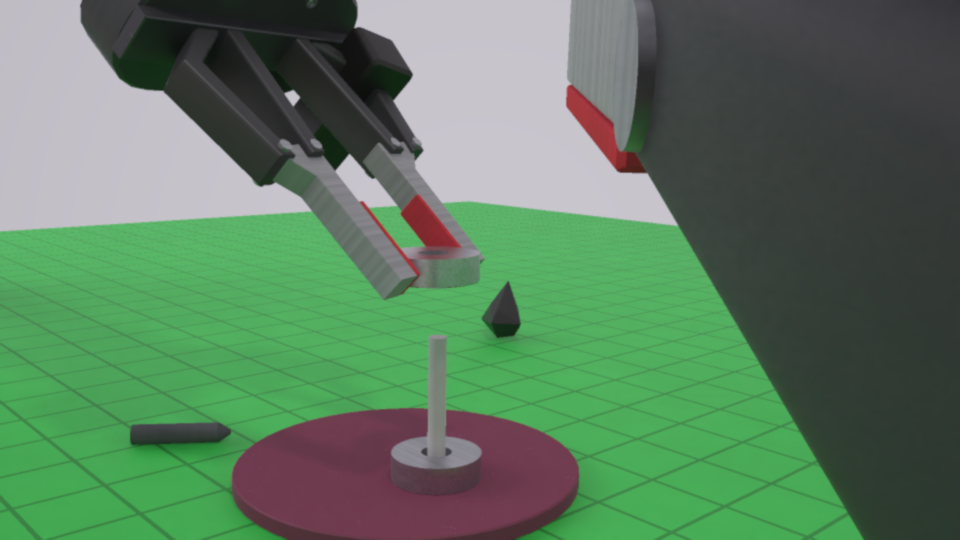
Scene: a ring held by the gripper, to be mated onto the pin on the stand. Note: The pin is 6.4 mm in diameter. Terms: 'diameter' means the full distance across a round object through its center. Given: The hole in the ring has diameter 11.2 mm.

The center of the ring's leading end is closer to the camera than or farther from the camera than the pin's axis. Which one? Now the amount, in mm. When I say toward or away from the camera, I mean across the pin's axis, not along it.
farther, 1.0 mm
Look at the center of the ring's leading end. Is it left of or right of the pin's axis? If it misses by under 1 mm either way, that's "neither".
left
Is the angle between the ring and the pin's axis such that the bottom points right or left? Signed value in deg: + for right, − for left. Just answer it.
0.6
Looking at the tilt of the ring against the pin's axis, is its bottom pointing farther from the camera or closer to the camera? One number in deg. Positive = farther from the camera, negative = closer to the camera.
-0.3
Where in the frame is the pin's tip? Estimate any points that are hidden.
[437, 336]
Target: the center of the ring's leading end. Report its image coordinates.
[433, 280]
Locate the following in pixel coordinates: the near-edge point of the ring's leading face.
[433, 288]
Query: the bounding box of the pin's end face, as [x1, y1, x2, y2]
[428, 334, 446, 339]
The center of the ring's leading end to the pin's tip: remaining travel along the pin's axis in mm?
20.1 mm
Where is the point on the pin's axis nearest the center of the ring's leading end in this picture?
[438, 280]
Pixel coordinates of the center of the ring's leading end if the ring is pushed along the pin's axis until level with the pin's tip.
[433, 336]
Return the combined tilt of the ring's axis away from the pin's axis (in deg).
0.6 degrees
